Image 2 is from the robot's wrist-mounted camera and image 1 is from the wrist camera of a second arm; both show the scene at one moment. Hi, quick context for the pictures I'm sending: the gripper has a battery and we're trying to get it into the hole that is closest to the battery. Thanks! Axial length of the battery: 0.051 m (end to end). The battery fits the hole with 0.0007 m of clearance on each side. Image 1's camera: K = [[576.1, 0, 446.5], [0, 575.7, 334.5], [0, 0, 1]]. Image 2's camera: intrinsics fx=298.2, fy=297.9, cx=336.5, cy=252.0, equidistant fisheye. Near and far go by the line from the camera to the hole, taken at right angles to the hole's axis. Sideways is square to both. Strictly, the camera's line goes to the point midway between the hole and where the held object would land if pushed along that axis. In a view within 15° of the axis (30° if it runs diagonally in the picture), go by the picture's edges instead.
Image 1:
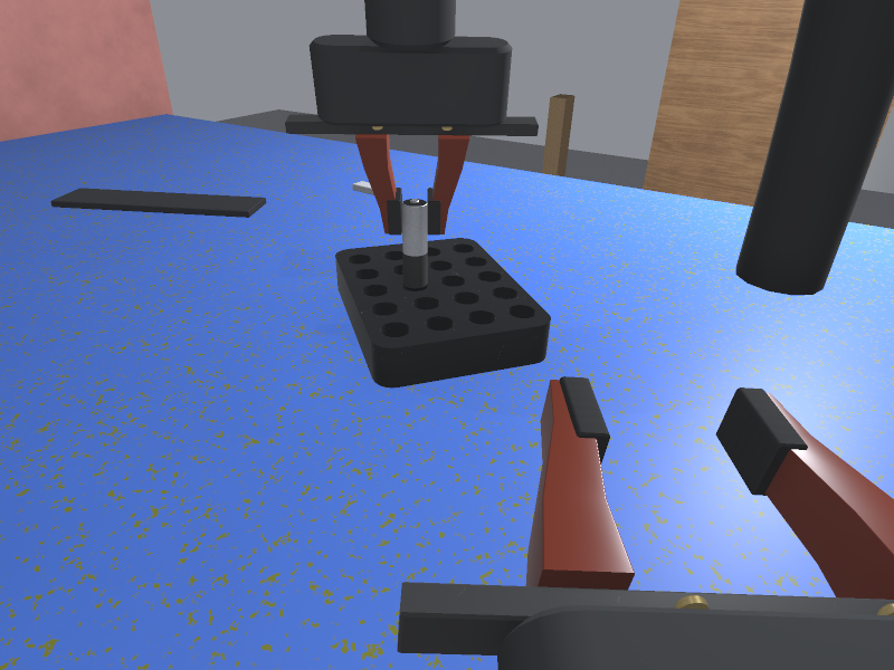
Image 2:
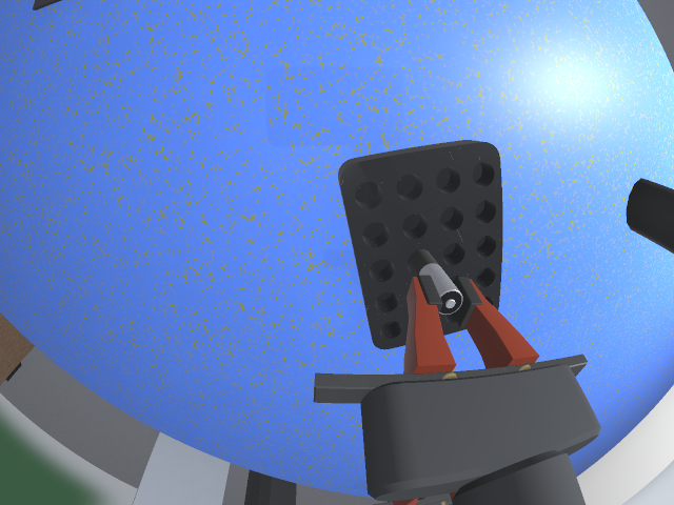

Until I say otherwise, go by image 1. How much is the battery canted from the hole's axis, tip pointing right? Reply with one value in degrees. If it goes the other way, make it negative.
0.0
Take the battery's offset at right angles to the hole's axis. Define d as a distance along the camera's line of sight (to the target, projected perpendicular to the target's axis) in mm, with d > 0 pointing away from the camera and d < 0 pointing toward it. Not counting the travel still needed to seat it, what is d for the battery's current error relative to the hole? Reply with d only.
2
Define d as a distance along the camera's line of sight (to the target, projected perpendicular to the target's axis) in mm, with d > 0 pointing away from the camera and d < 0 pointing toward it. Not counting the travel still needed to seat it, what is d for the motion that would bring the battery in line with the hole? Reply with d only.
-2
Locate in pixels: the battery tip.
(415, 283)
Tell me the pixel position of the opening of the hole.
(414, 285)
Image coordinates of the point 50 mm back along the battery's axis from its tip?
(414, 202)
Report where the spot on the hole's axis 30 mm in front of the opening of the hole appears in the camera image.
(414, 237)
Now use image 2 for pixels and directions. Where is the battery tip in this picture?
(420, 259)
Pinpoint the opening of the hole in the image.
(419, 262)
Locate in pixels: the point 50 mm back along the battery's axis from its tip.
(449, 303)
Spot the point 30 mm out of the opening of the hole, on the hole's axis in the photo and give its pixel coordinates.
(435, 286)
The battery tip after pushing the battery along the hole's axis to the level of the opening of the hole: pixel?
(420, 259)
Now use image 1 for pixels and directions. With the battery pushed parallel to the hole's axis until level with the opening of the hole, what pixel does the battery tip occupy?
(415, 284)
